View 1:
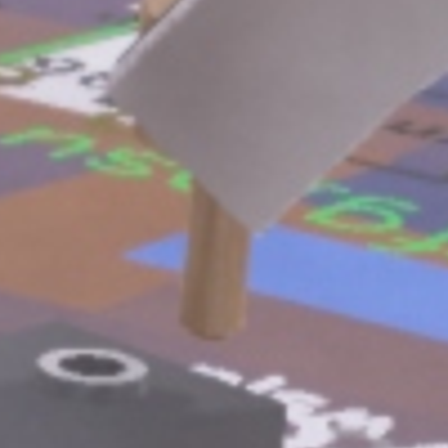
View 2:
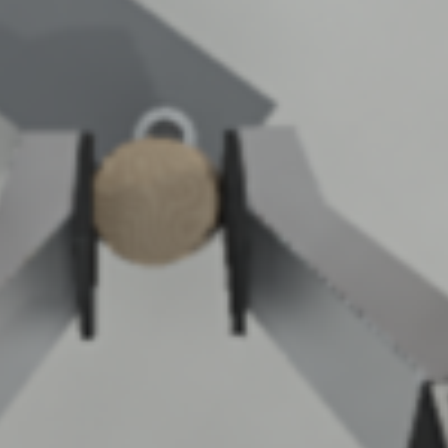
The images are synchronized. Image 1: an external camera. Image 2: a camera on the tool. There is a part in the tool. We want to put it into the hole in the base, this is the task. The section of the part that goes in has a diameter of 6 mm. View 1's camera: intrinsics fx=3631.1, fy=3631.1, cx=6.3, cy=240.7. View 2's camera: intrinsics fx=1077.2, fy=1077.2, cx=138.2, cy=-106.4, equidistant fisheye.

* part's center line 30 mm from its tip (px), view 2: (155, 201)
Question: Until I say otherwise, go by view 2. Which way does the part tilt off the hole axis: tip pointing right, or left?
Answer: right
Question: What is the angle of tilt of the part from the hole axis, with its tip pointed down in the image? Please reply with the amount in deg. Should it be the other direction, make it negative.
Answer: -1
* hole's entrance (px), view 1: (92, 365)
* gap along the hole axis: 3.5 mm
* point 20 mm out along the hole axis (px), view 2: (165, 130)
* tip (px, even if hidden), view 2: (189, 199)
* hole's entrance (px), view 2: (164, 138)
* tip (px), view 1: (210, 330)
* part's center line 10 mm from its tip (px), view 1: (218, 235)
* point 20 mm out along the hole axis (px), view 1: (108, 160)
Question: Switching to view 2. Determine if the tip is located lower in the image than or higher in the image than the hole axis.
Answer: lower
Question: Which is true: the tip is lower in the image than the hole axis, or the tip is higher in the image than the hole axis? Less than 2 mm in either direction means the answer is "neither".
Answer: lower
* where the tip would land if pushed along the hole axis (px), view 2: (188, 199)
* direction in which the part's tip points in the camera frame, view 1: [-0.05, 0.89, 0.44]
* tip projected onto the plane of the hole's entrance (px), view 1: (207, 365)
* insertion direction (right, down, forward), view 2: [0.02, 0.28, 0.96]
